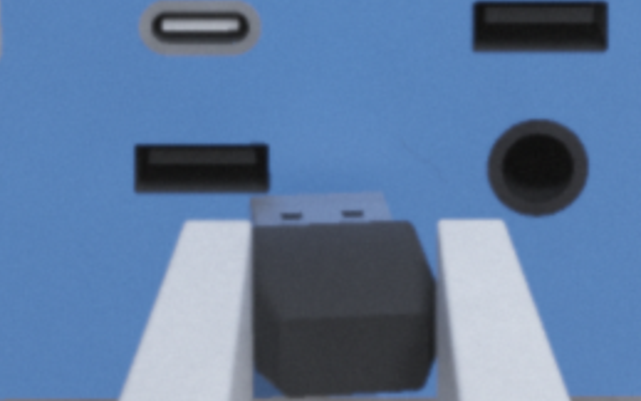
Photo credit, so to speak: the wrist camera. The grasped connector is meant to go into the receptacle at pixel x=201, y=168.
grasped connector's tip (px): [316, 217]
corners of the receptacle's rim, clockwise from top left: [133, 143], [270, 142], [270, 194], [133, 194]
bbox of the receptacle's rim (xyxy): [133, 142, 270, 194]
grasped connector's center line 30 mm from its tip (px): [353, 353]
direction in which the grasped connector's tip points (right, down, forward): [-0.12, -0.17, 0.98]
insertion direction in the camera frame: [-0.02, -0.17, 0.98]
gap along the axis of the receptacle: 3 mm
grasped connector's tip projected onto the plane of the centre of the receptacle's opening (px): [316, 205]
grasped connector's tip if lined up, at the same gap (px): [199, 180]
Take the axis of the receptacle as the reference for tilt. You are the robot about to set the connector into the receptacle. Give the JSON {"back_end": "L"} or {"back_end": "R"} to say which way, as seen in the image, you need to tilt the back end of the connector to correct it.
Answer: {"back_end": "L"}
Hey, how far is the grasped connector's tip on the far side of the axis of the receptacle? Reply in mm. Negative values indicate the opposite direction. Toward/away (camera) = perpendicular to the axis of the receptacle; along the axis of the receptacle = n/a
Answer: 2
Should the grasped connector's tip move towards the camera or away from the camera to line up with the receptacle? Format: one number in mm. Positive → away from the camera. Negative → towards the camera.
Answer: -2
